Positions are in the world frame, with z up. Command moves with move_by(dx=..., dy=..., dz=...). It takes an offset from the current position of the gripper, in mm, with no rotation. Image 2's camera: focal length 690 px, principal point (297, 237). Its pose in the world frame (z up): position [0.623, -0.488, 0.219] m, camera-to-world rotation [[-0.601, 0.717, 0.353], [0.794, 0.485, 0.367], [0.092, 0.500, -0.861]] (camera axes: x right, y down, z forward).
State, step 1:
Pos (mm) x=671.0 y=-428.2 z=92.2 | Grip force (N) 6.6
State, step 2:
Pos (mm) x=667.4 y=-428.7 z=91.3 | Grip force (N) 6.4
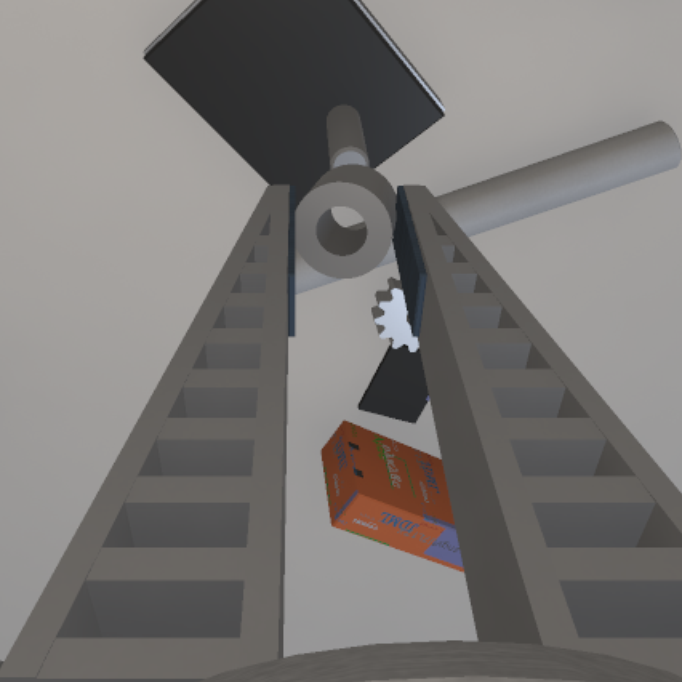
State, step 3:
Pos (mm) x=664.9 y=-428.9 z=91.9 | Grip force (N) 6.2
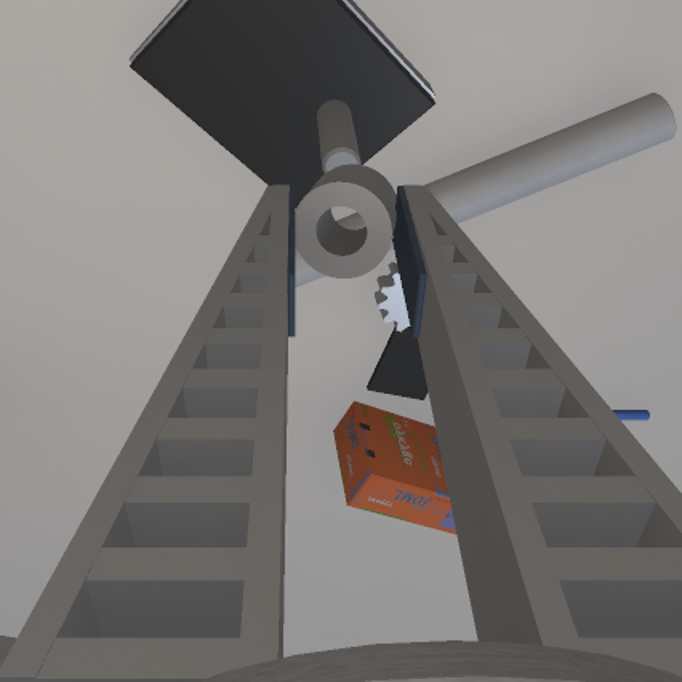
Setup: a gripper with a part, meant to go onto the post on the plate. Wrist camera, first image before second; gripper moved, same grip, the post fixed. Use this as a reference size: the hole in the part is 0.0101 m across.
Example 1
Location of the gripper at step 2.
x=667.4 y=-428.7 z=91.3
